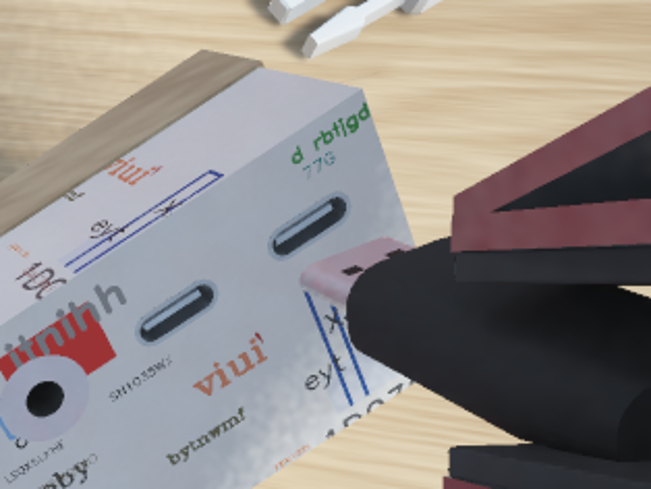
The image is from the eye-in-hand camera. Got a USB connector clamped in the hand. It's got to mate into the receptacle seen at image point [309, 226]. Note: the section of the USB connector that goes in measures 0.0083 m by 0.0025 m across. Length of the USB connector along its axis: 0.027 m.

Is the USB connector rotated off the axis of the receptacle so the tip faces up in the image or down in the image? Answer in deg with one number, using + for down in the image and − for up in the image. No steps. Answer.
0
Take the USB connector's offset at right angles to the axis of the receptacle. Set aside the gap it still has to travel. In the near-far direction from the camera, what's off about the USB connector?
It's too near the camera.
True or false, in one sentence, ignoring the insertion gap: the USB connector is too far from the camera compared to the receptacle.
False, it is not too far from the camera.
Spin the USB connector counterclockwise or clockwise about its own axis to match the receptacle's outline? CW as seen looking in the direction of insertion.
Counterclockwise
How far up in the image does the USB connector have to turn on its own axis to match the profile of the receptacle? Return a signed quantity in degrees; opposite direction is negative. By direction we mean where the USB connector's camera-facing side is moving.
-15
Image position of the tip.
(345, 263)
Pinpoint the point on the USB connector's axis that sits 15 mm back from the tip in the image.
(504, 334)
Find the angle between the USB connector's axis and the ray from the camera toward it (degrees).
43
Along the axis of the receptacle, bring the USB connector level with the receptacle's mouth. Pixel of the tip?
(197, 197)
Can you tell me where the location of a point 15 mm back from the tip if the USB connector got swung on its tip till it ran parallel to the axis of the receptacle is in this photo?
(504, 334)
